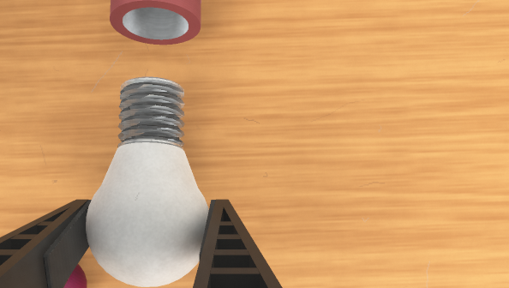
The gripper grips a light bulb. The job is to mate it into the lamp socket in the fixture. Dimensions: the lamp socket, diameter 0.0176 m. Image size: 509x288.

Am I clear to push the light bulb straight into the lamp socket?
Not yet. Shift the light bulb 0.8 mm away from the viewer. Then guide it straight in.
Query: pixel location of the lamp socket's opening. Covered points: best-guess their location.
(155, 24)
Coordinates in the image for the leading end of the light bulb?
(152, 88)
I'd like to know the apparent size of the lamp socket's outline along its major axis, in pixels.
66
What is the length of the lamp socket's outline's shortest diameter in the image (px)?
31
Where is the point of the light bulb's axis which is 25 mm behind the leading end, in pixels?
(150, 182)
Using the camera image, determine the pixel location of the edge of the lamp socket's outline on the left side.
(122, 21)
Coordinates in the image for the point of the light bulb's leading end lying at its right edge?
(182, 90)
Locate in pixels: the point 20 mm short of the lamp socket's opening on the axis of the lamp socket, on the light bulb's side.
(153, 95)
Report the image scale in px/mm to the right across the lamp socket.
3.8
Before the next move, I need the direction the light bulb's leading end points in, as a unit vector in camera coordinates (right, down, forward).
[-0.01, -0.99, 0.16]
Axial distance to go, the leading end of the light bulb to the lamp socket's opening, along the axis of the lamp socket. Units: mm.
18.4 mm
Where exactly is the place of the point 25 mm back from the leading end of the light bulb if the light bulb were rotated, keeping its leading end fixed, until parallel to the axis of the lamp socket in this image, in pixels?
(149, 181)
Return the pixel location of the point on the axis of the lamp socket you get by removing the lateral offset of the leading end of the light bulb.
(153, 89)
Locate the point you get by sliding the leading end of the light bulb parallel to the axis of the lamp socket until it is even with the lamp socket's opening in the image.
(154, 22)
